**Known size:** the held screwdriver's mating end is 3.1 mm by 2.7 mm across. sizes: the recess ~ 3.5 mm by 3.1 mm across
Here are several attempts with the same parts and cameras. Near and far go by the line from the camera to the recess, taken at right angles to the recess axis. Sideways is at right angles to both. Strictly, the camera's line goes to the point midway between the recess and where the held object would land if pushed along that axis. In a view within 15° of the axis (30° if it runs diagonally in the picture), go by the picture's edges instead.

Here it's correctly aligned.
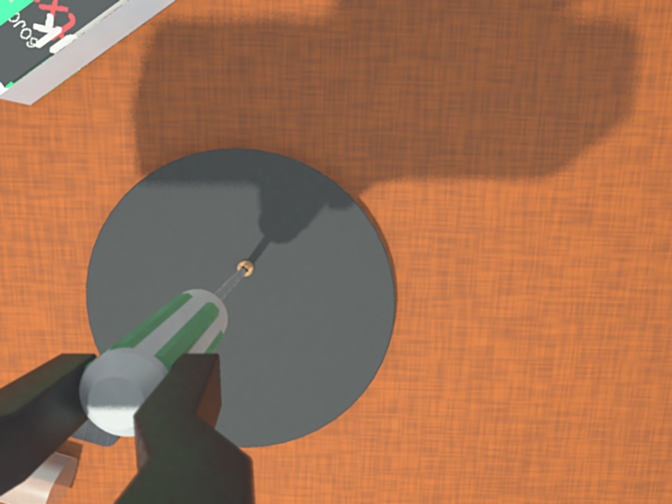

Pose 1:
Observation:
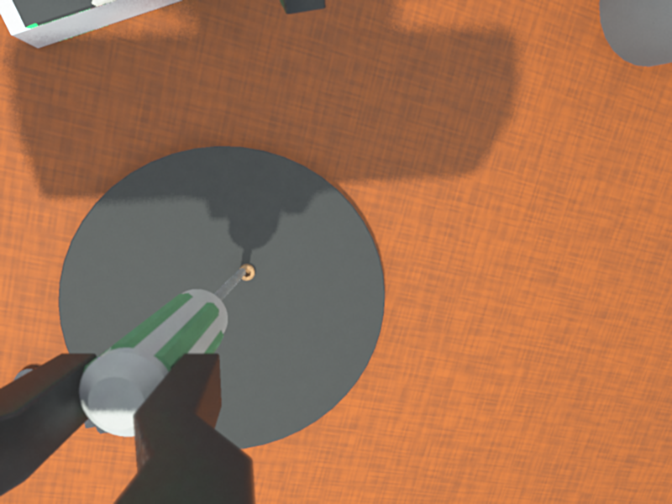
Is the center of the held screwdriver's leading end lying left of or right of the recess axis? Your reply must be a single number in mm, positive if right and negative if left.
-2
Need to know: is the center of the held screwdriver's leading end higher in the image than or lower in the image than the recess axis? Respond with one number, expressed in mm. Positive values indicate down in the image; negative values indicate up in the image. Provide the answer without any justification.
-1
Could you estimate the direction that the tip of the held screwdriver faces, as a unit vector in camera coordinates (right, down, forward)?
[0.00, -0.17, 0.99]

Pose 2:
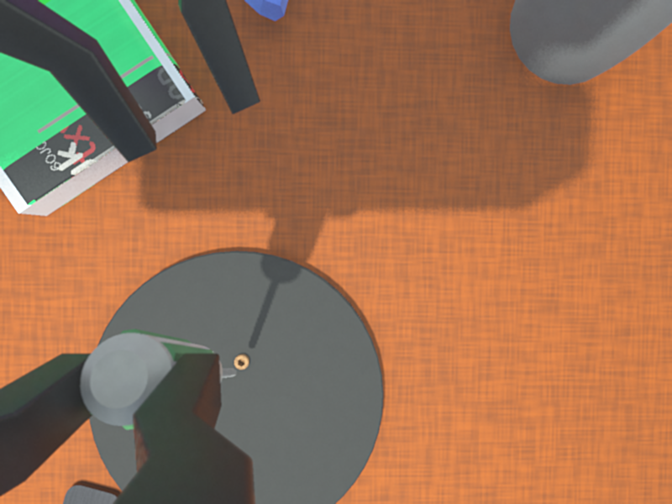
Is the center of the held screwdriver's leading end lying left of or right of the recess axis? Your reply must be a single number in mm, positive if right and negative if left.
0
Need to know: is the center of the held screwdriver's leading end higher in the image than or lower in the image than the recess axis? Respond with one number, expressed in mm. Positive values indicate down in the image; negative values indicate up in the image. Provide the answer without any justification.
-1
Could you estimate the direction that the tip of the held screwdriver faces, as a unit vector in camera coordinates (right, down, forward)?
[-0.03, 0.24, 0.97]

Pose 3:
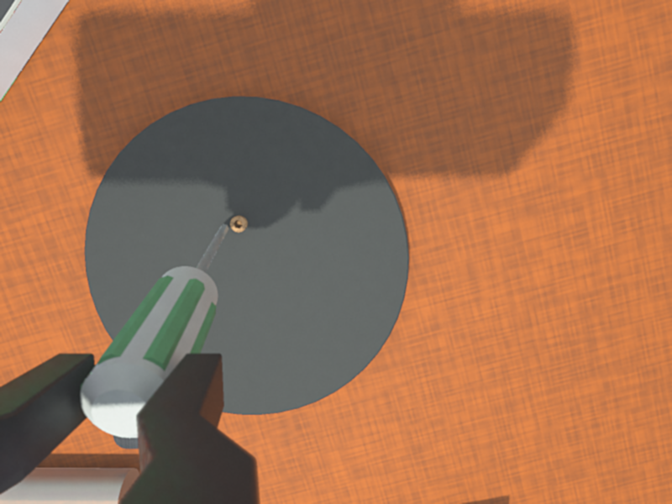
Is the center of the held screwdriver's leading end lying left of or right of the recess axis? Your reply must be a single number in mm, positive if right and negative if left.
-5
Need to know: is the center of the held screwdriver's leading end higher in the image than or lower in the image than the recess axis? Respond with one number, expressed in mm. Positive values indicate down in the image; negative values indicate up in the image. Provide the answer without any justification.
+1
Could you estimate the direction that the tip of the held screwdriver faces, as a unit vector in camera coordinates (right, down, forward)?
[-0.06, -0.34, 0.94]

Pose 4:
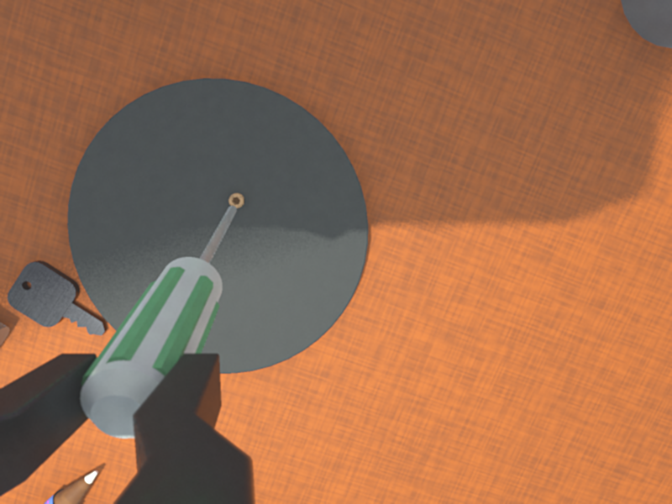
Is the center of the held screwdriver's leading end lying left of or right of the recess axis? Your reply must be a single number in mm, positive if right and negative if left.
+2
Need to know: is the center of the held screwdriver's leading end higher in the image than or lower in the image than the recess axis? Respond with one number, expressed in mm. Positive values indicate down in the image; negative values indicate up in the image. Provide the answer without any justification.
+2
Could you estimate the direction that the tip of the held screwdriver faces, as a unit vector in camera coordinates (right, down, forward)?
[-0.02, -0.41, 0.91]

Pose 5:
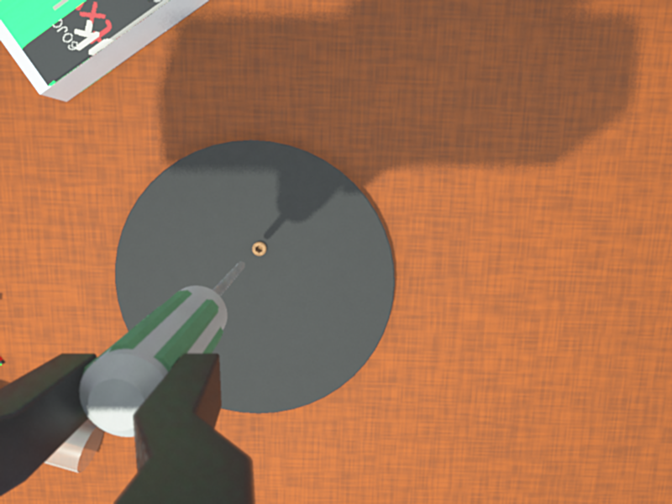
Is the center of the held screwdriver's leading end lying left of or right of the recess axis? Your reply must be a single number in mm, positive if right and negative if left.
-2
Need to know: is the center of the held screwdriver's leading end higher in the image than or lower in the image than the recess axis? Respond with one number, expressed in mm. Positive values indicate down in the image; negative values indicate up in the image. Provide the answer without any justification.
+2
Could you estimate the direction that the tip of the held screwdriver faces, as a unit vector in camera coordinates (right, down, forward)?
[0.00, -0.19, 0.98]

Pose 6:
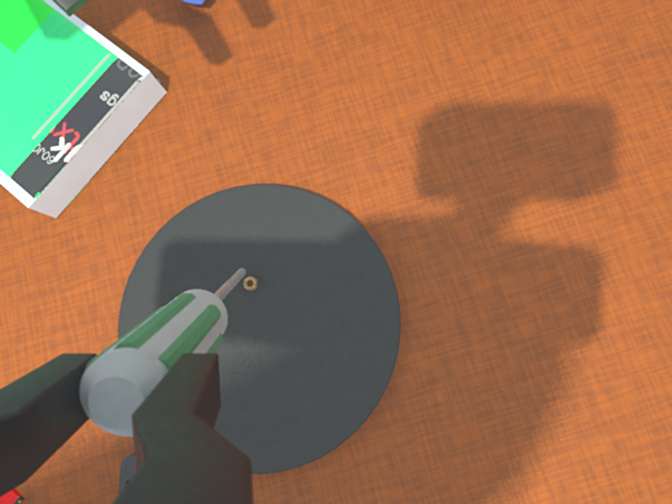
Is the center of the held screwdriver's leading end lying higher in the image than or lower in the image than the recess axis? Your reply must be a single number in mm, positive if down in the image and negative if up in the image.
-3
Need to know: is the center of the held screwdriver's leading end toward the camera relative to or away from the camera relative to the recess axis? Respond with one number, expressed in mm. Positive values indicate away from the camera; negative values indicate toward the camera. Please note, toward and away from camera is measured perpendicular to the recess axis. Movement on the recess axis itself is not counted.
-3
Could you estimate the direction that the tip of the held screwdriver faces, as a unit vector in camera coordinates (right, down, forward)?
[0.00, -0.17, 0.99]
